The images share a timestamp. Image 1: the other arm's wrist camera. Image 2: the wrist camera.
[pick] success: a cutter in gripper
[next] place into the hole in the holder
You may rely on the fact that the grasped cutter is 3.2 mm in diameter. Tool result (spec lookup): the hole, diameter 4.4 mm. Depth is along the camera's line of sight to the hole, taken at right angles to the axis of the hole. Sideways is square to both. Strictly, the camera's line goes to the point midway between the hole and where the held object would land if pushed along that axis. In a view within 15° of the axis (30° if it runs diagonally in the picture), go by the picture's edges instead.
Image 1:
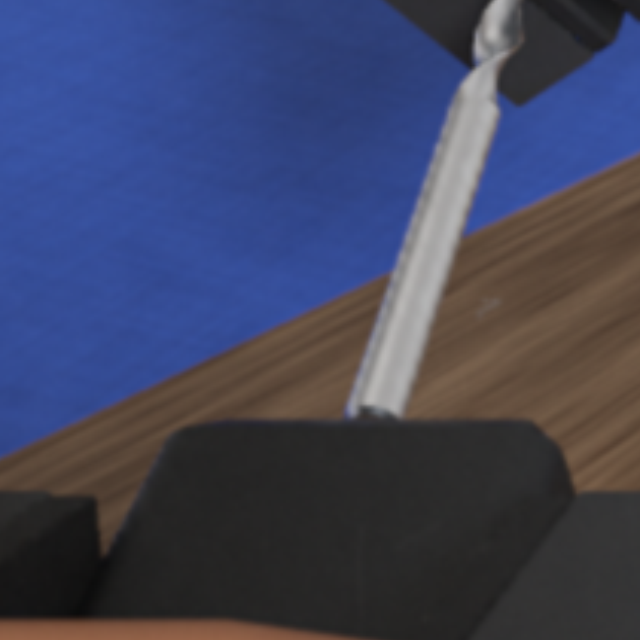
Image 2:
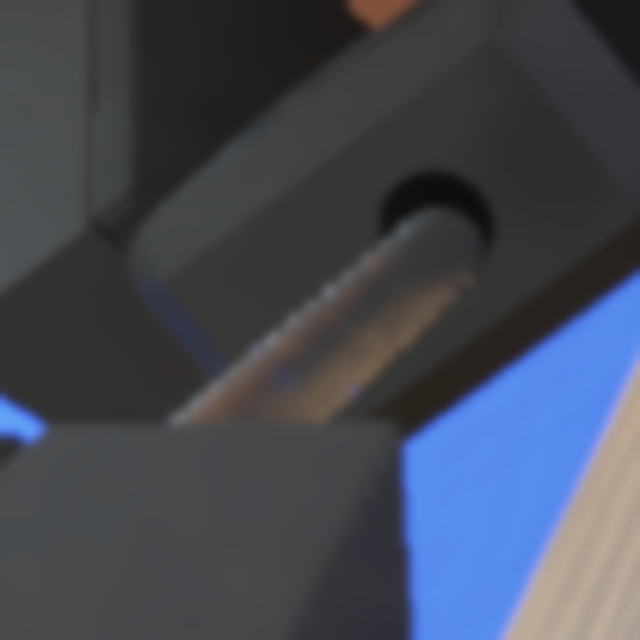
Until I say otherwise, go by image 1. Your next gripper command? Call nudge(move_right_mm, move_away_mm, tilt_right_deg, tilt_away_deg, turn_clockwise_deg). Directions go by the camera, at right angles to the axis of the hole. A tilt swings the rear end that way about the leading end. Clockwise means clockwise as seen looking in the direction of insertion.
nudge(0.9, -1.0, 4, 2, 0)

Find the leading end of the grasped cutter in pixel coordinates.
(371, 427)

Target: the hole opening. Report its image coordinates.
(370, 471)

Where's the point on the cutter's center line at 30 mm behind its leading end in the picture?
(492, 61)

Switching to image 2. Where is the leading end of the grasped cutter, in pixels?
(443, 249)

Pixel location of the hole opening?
(436, 226)

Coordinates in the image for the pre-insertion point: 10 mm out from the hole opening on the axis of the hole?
(351, 325)

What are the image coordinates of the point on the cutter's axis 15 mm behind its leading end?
(300, 377)

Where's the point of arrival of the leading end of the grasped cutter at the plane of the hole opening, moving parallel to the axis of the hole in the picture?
(470, 217)

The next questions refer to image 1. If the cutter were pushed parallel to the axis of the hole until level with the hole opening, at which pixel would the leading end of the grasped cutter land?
(350, 477)
